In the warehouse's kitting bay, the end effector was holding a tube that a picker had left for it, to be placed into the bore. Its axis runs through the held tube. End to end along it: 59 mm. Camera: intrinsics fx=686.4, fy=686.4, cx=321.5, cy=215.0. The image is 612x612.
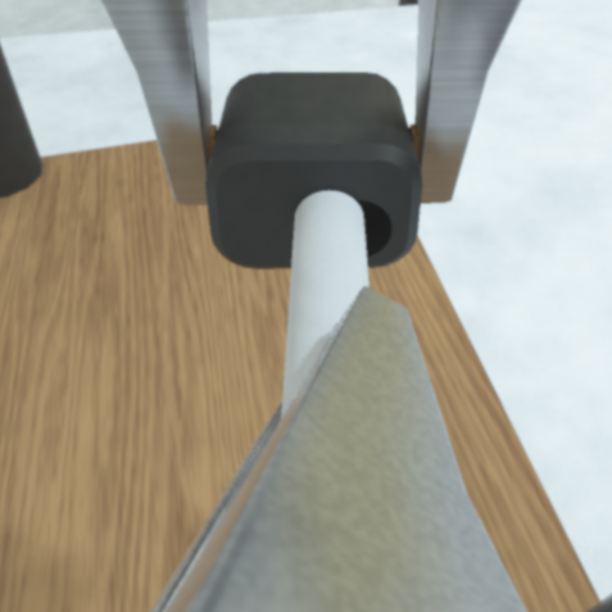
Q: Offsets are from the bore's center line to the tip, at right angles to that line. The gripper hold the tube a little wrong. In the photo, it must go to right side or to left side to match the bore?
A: Right side

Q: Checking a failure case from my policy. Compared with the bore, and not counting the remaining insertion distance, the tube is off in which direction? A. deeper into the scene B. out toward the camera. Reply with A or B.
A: B

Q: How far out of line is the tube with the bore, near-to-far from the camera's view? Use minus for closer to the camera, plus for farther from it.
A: -3 mm

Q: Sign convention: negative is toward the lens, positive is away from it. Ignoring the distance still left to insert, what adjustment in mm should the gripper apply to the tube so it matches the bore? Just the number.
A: 3
